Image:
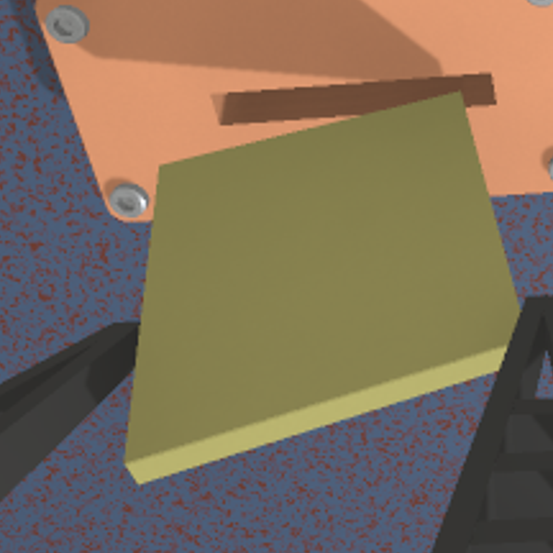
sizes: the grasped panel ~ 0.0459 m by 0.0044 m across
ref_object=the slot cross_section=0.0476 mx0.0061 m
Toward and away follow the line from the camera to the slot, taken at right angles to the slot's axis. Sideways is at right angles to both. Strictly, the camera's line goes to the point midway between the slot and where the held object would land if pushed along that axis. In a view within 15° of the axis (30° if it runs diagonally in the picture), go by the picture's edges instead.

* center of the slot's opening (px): (353, 99)
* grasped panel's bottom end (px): (318, 136)
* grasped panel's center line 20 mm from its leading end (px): (325, 228)
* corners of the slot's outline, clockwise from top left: (210, 94), (491, 72), (496, 104), (219, 125)
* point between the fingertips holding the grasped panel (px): (336, 325)
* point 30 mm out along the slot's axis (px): (293, 205)
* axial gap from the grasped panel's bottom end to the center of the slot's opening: 11 mm
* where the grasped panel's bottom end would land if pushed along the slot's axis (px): (338, 102)
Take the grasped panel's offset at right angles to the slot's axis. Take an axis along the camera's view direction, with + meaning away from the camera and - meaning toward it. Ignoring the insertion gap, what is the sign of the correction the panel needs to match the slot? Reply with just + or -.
-
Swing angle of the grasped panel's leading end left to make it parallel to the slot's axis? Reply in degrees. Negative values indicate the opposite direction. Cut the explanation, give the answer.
-22
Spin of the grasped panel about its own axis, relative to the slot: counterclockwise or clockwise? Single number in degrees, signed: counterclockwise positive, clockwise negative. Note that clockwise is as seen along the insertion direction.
0
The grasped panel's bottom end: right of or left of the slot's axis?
left
